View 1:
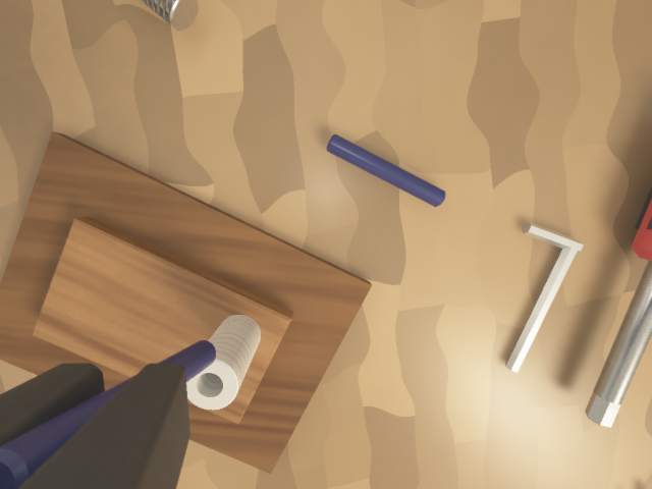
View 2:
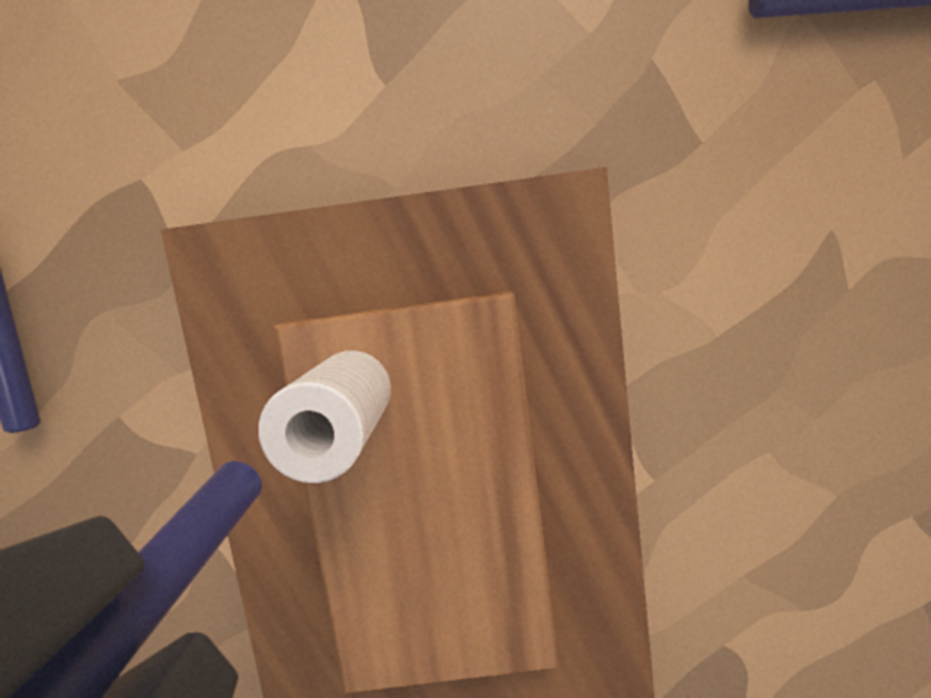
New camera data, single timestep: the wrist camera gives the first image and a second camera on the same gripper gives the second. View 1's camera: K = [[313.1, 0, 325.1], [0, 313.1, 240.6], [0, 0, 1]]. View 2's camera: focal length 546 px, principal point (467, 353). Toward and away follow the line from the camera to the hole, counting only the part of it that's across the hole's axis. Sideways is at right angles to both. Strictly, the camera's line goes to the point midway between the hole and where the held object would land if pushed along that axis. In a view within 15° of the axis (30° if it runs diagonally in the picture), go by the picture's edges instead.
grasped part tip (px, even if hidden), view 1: (204, 352)
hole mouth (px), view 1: (209, 385)
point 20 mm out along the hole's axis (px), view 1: (173, 446)
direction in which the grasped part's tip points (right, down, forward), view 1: [0.11, 0.05, 0.99]
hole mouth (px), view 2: (309, 434)
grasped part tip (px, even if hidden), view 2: (242, 478)
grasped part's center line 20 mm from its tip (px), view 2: (149, 585)
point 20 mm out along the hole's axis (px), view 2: (256, 491)
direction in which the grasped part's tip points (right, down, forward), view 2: [0.11, -0.36, 0.93]
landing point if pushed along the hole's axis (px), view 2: (249, 471)
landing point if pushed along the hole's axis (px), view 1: (208, 347)

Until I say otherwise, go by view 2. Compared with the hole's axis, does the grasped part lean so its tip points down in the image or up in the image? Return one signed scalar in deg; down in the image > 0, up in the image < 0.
-11.7

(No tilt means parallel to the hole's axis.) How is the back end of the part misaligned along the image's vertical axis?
Tilted down

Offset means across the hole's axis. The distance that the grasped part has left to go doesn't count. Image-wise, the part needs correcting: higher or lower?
Higher

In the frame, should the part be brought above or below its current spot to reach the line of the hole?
Above
